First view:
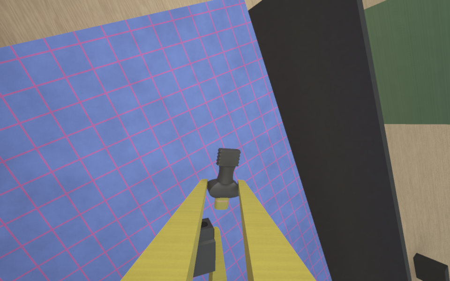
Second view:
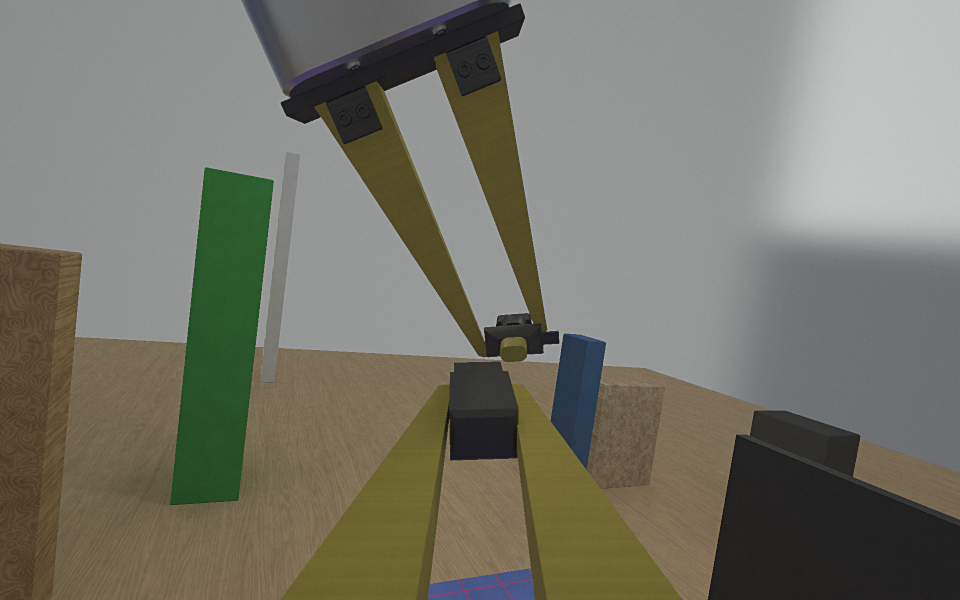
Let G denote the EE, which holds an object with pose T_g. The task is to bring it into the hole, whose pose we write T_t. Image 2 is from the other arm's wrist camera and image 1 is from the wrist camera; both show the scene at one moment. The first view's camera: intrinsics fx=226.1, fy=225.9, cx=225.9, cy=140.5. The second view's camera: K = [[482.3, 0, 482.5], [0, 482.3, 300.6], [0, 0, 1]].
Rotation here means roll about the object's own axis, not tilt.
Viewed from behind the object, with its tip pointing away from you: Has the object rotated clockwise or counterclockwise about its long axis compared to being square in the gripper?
counterclockwise
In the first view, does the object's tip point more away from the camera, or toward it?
away
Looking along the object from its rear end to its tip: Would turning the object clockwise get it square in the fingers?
yes
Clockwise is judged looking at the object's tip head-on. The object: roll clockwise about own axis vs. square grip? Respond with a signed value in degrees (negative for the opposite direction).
16
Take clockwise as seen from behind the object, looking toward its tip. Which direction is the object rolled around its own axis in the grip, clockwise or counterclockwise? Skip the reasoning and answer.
counterclockwise
